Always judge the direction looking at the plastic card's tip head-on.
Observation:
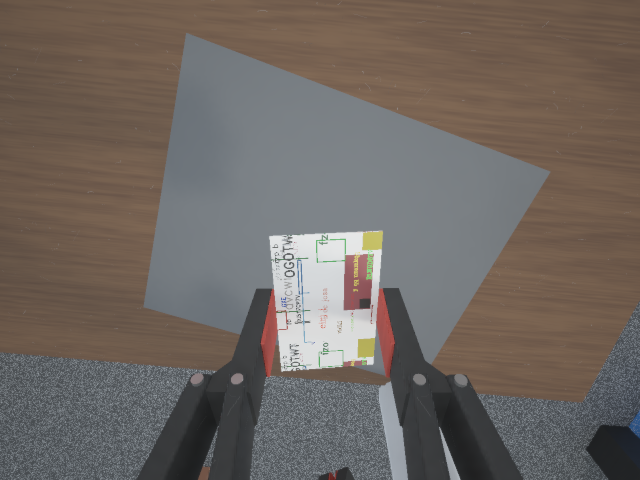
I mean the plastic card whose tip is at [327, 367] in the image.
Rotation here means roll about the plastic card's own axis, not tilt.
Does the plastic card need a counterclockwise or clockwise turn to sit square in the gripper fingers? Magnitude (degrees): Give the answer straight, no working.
counterclockwise, 6°
